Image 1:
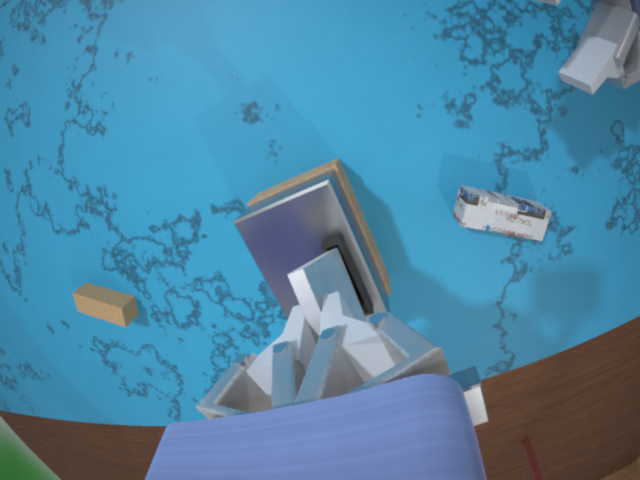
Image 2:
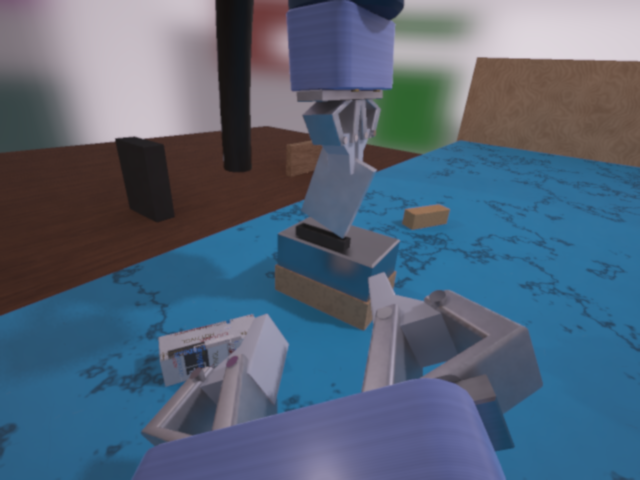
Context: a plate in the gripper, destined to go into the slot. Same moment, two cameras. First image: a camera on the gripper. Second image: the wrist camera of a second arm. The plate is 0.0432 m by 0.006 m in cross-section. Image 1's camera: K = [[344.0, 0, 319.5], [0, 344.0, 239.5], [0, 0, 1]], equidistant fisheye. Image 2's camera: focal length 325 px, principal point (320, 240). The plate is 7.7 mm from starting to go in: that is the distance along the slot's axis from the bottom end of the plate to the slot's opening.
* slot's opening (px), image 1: (348, 281)
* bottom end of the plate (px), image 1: (347, 289)
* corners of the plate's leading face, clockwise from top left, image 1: (326, 252), (337, 247), (368, 325), (357, 328)
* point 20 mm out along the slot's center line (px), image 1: (346, 302)
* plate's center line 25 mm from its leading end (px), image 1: (338, 302)
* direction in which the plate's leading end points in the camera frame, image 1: [0.24, -0.09, 0.97]
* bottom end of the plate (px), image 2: (323, 223)
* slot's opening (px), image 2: (322, 231)
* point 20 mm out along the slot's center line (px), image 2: (324, 209)
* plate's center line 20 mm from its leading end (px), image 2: (331, 203)
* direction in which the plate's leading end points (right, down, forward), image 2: [-0.31, 0.76, 0.57]
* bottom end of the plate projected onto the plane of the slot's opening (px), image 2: (322, 231)
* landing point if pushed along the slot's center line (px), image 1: (348, 281)
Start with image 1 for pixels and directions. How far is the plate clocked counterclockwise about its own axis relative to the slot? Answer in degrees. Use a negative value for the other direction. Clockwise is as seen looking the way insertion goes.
1
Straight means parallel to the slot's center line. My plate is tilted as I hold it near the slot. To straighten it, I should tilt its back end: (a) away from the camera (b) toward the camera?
a
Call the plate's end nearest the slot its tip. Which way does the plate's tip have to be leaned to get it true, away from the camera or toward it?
Toward
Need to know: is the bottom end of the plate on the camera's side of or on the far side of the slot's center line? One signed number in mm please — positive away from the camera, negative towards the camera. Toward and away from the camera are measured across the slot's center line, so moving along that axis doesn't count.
0
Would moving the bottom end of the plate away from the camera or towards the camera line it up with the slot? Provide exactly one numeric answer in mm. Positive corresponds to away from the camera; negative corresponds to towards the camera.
0
